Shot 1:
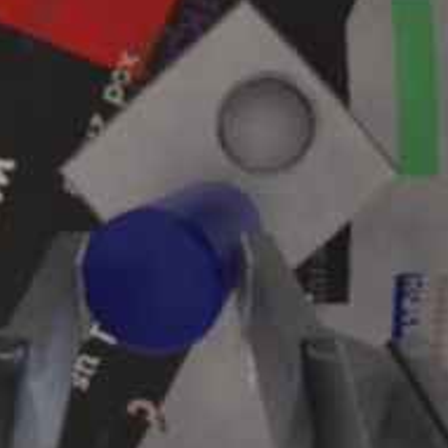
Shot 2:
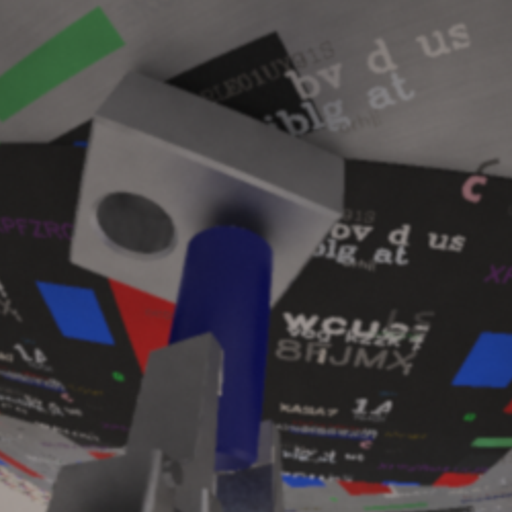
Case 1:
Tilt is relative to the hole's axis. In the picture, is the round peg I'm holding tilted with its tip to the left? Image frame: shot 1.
No
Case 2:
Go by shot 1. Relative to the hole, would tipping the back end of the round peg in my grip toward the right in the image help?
Yes
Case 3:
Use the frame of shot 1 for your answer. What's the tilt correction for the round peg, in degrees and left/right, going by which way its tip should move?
8.2° left
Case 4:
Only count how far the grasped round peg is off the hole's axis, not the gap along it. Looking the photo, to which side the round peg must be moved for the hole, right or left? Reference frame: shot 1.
Right
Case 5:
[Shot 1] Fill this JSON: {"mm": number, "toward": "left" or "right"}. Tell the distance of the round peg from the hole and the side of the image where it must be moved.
{"mm": 17.0, "toward": "right"}
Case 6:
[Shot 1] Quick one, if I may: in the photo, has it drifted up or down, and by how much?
Down, 33.1 mm
